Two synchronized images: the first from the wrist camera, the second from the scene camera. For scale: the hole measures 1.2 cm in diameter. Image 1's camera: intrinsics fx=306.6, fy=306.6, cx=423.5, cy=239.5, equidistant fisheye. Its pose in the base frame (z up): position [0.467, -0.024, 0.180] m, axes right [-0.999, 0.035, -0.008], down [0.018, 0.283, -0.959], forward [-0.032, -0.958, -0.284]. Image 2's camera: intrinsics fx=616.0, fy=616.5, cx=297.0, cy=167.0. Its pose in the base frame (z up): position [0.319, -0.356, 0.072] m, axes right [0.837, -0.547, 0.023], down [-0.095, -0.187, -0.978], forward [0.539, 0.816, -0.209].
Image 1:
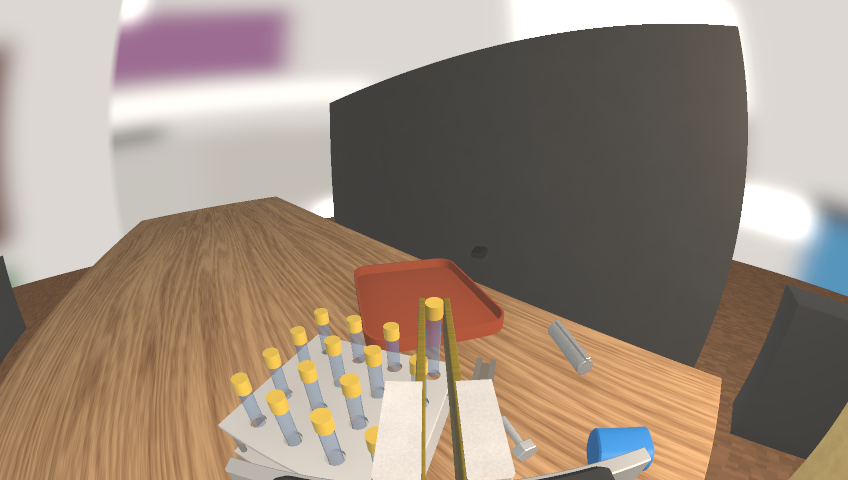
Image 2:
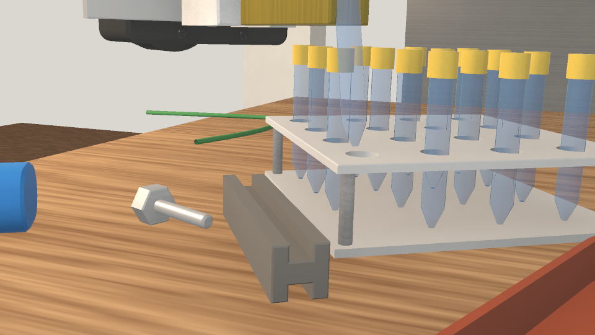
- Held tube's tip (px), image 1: (432, 376)
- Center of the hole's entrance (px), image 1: (432, 374)
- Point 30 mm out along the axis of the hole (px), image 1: (432, 340)
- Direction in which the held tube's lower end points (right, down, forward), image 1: [0.00, 0.91, 0.42]
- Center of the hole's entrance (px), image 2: (362, 154)
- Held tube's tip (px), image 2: (355, 146)
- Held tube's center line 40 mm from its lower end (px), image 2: (348, 33)
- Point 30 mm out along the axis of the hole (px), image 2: (366, 68)
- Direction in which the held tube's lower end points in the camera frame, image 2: [0.06, 0.99, 0.09]
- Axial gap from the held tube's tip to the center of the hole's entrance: 2.2 mm
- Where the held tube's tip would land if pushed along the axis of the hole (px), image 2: (355, 151)
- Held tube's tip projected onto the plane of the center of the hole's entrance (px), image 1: (432, 378)
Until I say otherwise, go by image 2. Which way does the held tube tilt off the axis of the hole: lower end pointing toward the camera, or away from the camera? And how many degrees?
Toward, 6 degrees
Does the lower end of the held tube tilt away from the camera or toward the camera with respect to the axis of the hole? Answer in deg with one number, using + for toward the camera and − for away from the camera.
6
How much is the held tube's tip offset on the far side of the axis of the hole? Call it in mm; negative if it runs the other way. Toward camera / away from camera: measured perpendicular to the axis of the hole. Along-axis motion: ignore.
3.6
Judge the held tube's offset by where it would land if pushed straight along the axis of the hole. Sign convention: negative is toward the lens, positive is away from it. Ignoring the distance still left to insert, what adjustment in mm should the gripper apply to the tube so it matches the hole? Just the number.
-3.6
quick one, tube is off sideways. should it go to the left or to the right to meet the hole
to the right
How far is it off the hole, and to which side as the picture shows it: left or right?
2.5 mm to the left
